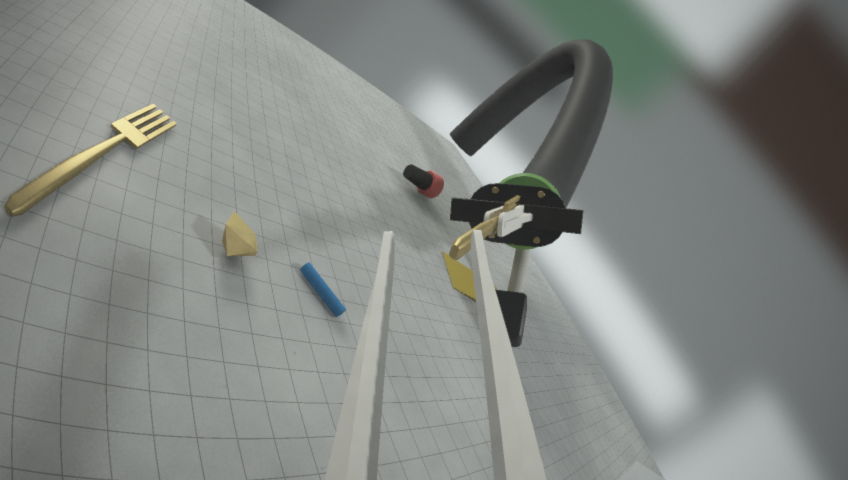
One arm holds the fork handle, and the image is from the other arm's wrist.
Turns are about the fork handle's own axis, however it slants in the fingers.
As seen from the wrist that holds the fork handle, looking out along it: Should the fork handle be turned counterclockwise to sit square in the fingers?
no

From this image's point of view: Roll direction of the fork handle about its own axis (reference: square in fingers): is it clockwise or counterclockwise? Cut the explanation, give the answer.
clockwise
